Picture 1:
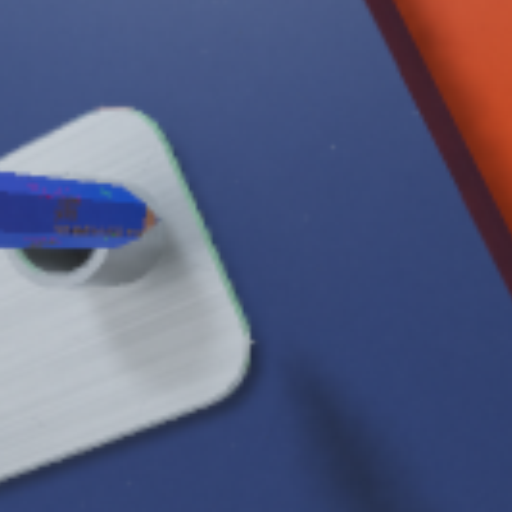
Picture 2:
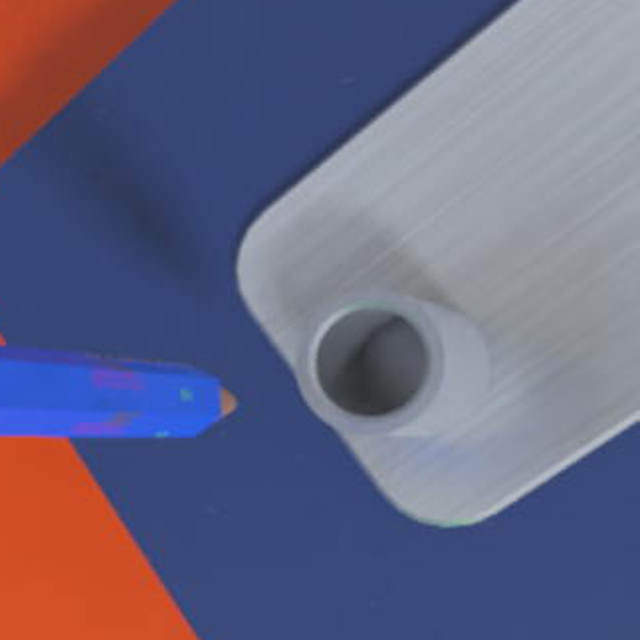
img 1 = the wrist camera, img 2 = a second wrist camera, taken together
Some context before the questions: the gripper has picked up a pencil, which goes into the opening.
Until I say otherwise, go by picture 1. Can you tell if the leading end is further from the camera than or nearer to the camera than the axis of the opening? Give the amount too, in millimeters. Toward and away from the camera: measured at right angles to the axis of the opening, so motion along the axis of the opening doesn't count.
17.9 mm nearer

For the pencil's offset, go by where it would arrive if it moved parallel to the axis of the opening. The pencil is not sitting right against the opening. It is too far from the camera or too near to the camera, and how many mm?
Too near to the camera, by 17.9 mm.

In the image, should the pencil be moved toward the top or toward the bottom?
Bottom

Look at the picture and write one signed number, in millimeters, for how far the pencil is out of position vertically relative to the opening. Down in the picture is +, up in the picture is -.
-2.5 mm

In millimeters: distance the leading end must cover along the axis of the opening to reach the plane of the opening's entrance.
2.1 mm

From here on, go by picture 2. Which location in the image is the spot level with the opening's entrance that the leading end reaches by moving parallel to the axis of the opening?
x=241, y=403

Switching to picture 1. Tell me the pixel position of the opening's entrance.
x=55, y=230

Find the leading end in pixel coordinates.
x=157, y=219

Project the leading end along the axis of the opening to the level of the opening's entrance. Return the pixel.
x=161, y=220

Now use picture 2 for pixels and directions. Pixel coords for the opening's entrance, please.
x=368, y=362

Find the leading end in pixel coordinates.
x=236, y=403

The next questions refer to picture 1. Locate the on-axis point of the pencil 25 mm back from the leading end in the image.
x=94, y=215

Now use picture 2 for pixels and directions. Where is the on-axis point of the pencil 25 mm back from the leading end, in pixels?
x=162, y=399
